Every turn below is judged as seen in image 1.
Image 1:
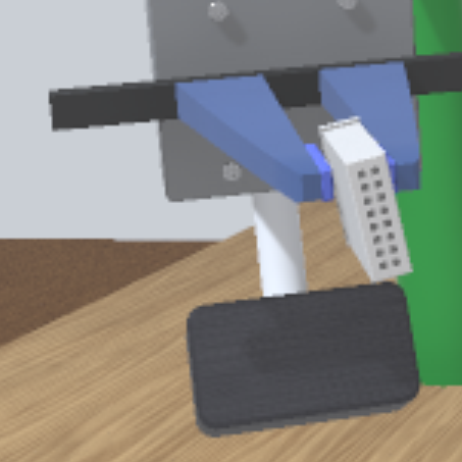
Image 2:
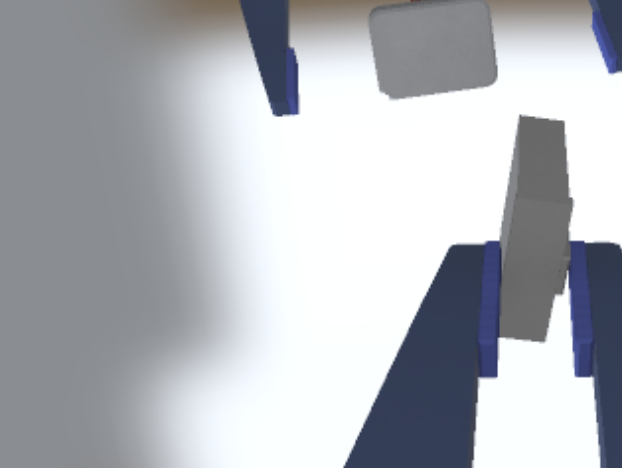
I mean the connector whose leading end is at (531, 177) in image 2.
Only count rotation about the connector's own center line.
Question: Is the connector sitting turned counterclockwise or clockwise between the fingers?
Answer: Counterclockwise
